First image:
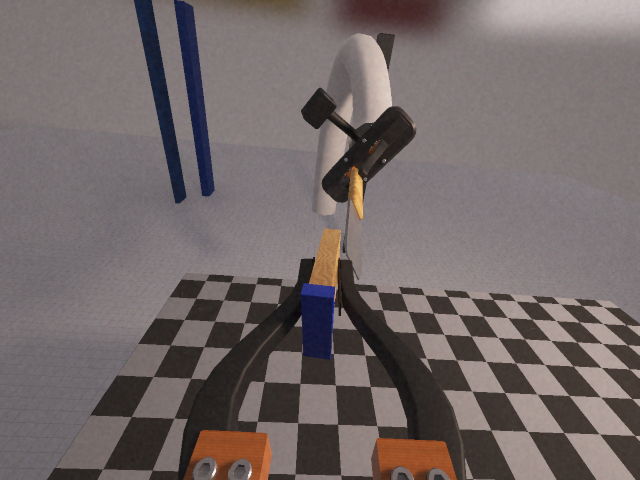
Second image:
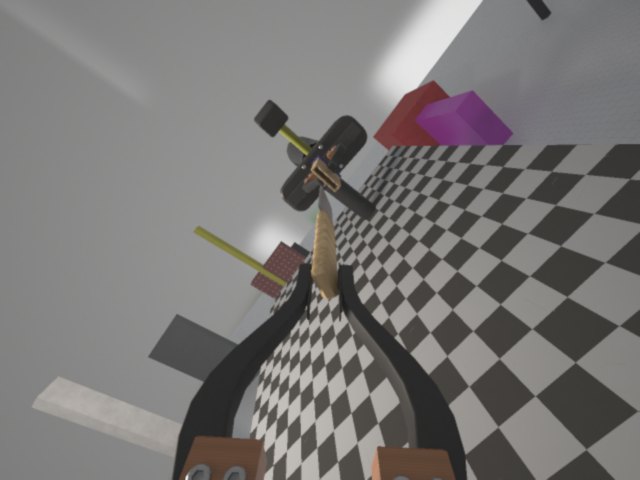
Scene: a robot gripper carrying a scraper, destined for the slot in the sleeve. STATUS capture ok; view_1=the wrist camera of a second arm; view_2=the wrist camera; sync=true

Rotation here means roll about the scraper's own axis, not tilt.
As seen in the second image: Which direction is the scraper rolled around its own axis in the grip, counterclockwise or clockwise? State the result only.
counterclockwise
